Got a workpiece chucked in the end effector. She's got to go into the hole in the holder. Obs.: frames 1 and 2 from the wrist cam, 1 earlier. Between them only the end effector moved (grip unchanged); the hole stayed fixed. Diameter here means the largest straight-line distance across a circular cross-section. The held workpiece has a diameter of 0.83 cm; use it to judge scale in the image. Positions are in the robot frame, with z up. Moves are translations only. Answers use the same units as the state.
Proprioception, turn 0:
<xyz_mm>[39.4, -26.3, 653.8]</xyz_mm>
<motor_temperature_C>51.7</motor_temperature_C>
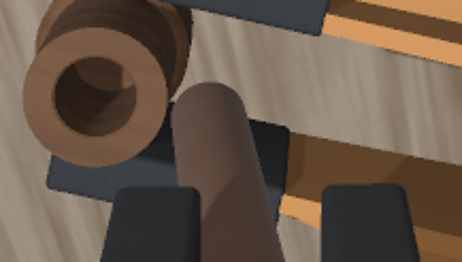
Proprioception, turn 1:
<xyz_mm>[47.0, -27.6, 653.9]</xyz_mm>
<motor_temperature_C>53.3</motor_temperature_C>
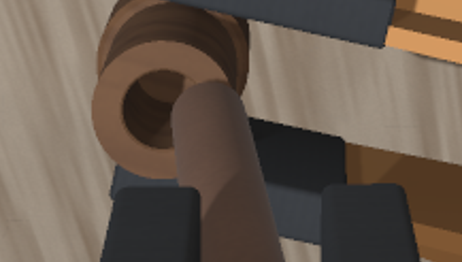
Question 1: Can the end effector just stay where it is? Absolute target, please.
[47.0, -27.6, 653.9]

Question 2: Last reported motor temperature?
53.3 C

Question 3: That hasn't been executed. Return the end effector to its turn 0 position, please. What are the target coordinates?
[39.4, -26.3, 653.8]
